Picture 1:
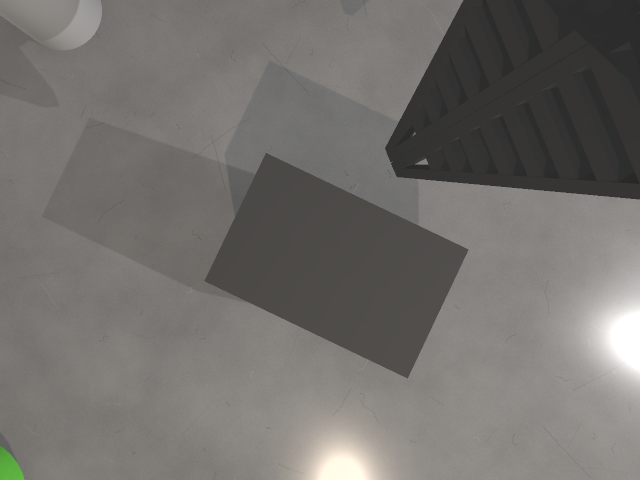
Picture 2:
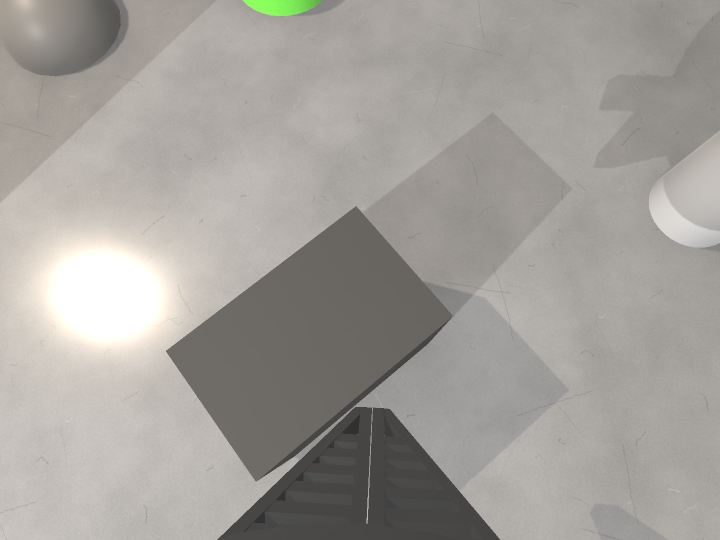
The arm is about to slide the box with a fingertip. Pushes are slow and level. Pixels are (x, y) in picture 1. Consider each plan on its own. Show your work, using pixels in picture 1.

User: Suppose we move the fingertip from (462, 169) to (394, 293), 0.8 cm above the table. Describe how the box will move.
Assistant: Center of mass: (333, 261)
Looking along the push, its line passes 3.8 cm left of the center of mass.
Pushing on the left turns it clockwise.
Answer: It slides, and turns clockwise by about 25° (seen from above).

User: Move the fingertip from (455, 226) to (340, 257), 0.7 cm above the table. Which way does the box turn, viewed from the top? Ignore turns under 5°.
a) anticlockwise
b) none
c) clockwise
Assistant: Center of mass: (333, 261)
The line of the push goes through the center of mass.
The fingertip meets that side 49° from head-on, so it slides along it, and the force ends up left of the center of mass.
That turns it clockwise.
Answer: c

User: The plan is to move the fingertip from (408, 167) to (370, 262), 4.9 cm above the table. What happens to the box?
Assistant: Center of mass: (333, 261)
Looking along the push, its line passes 1.4 cm left of the center of mass.
Pushing on the left turns it clockwise.
Answer: It slides, and turns clockwise by about 20° (seen from above).
